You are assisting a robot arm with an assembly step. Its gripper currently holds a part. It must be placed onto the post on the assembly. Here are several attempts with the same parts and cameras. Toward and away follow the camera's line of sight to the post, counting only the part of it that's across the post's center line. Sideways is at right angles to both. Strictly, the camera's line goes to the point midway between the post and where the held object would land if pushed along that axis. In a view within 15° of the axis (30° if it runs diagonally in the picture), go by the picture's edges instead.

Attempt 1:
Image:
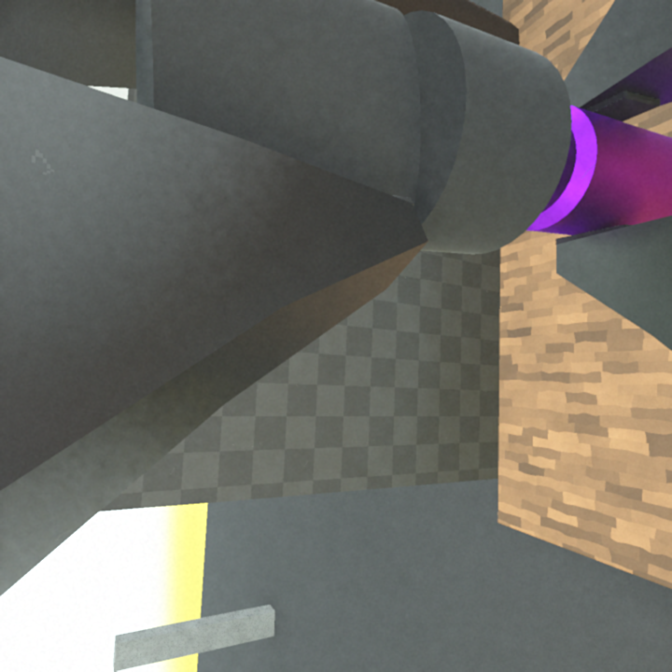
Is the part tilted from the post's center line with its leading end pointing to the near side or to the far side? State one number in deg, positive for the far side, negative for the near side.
0

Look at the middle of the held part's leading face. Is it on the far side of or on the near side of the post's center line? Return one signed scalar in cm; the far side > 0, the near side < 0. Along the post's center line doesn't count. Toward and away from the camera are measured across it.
0.00

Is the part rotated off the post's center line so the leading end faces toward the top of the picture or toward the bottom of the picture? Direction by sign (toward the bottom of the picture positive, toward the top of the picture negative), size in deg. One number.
0

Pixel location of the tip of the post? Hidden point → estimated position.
(530, 167)

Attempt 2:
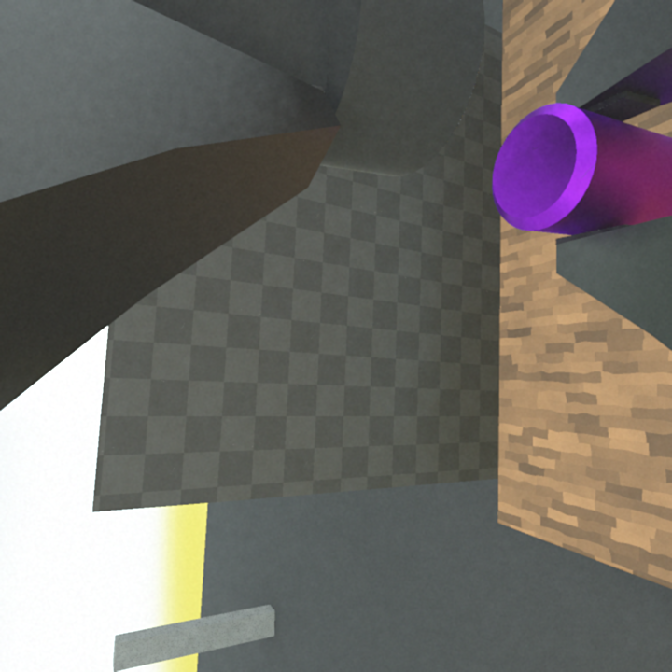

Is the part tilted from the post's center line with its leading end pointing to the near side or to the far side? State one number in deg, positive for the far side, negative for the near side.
1

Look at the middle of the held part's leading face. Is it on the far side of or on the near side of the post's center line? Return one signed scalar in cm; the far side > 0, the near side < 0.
1.04

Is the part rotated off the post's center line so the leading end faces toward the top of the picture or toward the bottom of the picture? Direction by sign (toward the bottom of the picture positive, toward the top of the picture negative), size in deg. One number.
0

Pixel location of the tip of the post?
(530, 167)

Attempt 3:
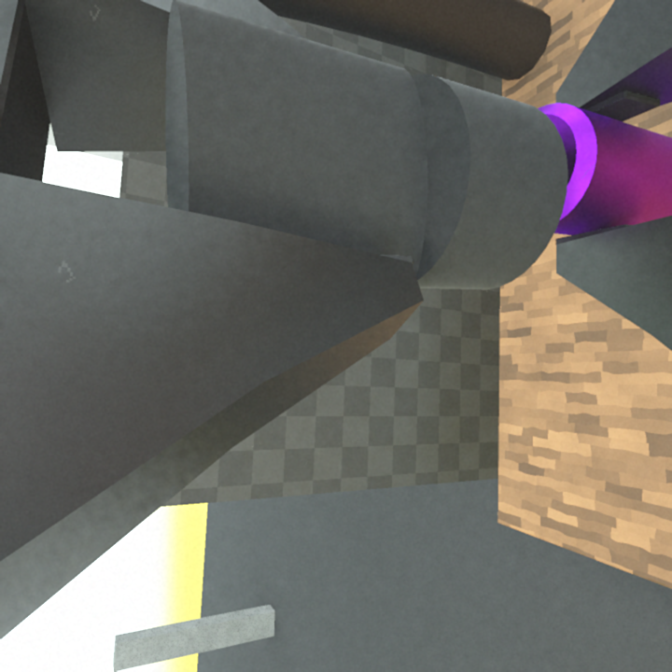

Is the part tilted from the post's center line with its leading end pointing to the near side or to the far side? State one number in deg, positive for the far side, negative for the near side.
0

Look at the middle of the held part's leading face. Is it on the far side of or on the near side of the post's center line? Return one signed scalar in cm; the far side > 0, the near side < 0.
0.08

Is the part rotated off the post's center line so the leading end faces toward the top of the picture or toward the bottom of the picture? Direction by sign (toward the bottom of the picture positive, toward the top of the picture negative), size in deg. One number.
0

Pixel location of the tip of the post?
(530, 167)

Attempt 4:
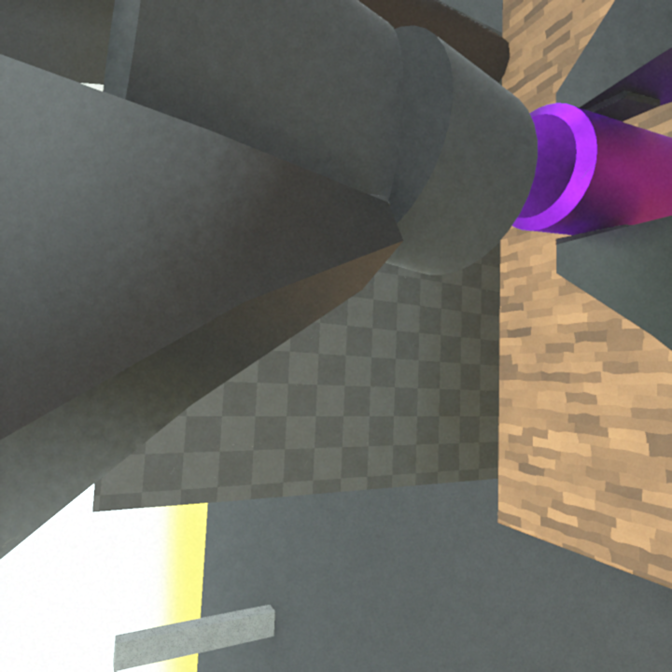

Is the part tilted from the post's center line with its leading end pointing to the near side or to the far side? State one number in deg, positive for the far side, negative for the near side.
5

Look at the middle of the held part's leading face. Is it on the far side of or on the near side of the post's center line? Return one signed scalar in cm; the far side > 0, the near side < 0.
0.27

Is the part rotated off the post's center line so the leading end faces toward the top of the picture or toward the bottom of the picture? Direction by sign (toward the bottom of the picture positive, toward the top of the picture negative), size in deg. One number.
11

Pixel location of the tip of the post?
(530, 167)

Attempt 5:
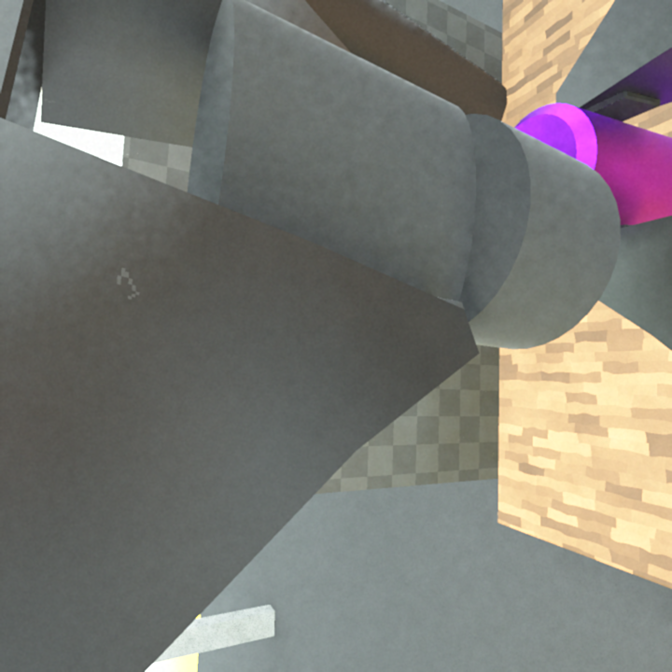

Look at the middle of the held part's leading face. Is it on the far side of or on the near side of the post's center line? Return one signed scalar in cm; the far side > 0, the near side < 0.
-0.81

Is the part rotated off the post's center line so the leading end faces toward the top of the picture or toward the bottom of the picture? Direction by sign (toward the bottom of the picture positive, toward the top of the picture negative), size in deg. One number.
8

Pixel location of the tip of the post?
(530, 167)

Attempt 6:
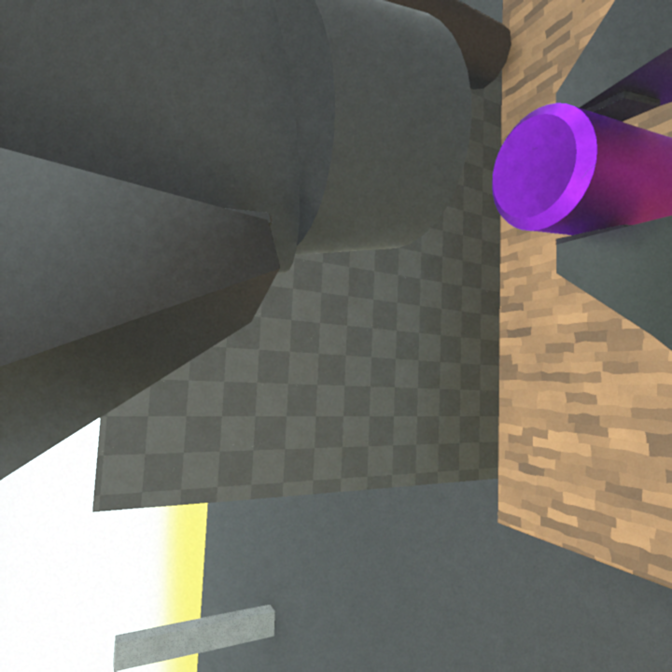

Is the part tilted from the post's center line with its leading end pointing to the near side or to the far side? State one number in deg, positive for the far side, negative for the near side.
6

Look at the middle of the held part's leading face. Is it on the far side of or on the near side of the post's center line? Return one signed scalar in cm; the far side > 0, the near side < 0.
0.02

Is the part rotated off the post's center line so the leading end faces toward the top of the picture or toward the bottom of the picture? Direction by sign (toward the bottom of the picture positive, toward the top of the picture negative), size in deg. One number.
-5

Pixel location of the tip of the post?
(530, 167)

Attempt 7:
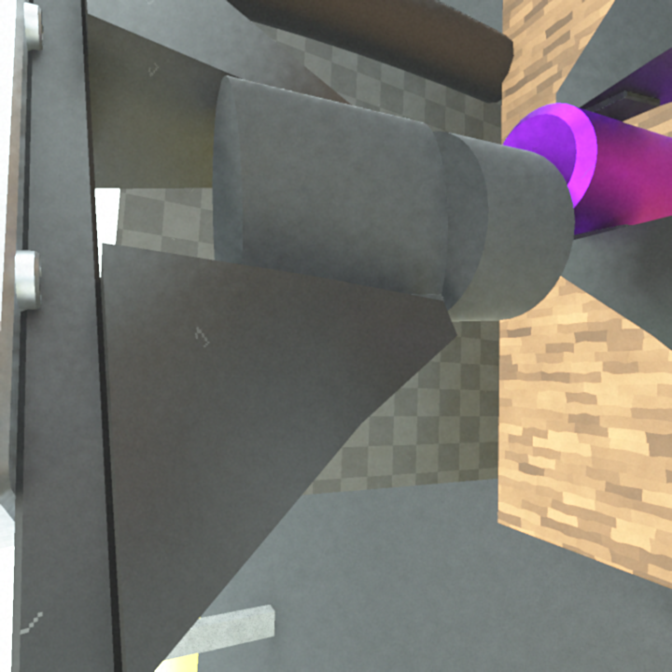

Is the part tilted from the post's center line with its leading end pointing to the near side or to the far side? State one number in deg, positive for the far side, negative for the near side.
0

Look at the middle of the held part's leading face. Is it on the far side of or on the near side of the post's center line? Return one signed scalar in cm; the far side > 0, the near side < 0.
0.29

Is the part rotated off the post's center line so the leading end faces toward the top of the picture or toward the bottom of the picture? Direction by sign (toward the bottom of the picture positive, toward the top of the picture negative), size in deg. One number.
0

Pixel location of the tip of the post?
(530, 167)

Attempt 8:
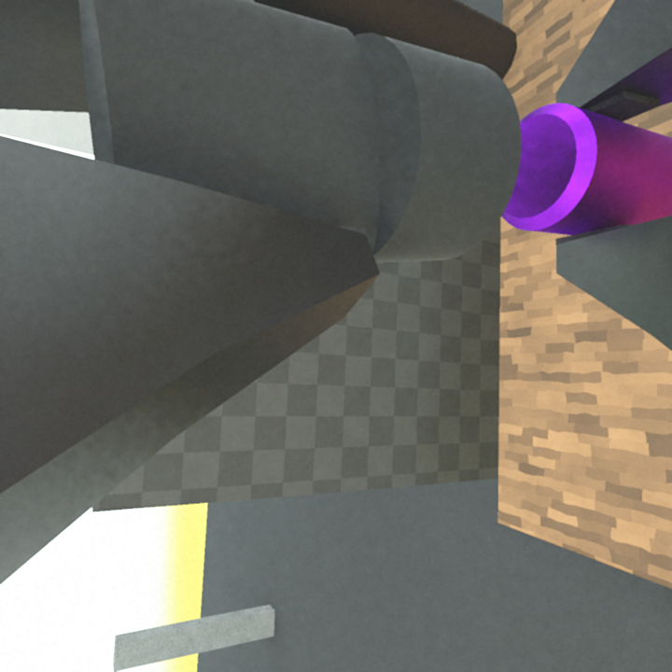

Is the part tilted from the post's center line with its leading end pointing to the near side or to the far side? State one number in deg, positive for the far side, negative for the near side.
5

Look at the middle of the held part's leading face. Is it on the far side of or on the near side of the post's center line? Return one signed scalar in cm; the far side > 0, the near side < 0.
0.43

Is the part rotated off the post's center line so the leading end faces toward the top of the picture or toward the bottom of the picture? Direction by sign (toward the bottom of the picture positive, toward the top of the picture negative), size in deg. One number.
-3

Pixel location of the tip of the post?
(530, 167)
